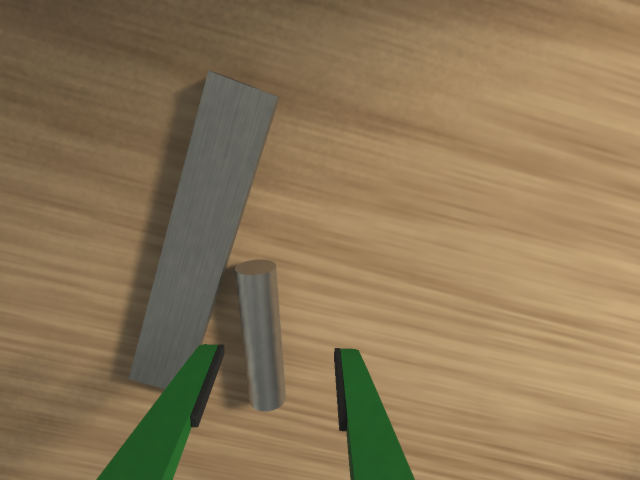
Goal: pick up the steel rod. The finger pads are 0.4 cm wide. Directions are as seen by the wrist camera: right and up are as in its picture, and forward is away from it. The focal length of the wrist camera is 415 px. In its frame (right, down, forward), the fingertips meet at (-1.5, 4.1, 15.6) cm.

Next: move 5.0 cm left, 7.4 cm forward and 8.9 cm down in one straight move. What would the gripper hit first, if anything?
Nothing

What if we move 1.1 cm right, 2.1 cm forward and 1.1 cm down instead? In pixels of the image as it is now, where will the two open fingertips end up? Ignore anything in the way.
(260, 362) and (357, 365)

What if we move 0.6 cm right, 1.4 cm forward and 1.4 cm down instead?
(247, 374) and (347, 376)
